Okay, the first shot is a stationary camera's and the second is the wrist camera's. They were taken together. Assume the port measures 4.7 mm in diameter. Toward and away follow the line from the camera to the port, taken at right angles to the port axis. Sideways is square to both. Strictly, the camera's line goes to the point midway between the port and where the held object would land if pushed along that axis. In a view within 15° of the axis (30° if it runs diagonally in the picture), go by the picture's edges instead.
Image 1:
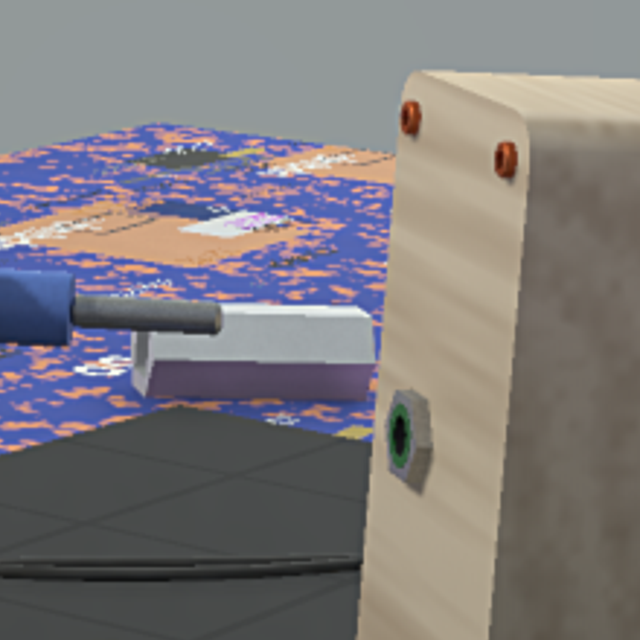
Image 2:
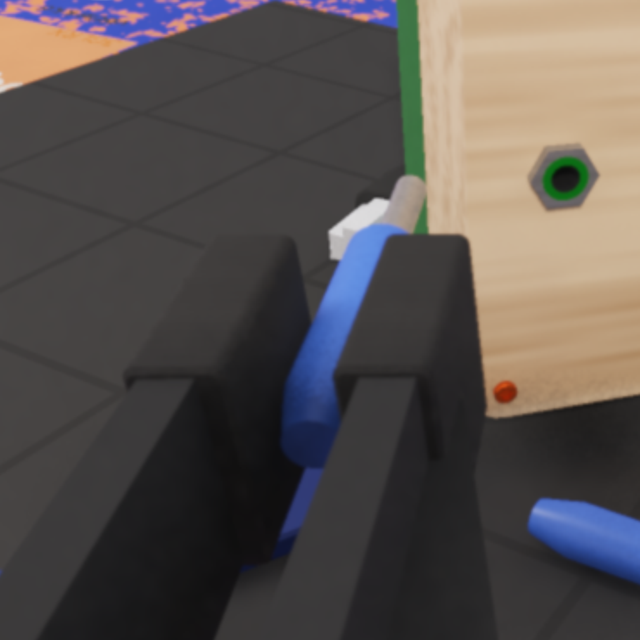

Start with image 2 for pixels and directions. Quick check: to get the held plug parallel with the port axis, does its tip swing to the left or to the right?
Left

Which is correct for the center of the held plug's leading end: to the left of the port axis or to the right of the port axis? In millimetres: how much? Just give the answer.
19.3 mm left

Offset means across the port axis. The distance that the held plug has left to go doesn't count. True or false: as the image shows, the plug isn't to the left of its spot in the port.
False

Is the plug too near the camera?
Yes
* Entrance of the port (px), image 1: (400, 435)
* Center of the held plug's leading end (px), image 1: (221, 319)
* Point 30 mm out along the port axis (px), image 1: (144, 432)
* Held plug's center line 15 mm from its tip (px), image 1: (96, 312)
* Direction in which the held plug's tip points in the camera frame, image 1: [0.99, 0.05, -0.09]
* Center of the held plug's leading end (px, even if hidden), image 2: (412, 187)
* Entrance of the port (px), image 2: (565, 178)
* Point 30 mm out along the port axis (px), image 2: (631, 273)
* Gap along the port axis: 14.4 mm
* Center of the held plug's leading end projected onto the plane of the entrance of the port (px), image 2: (393, 144)
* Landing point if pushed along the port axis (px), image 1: (337, 321)

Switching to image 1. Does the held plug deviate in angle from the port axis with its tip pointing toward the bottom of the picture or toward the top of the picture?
Down
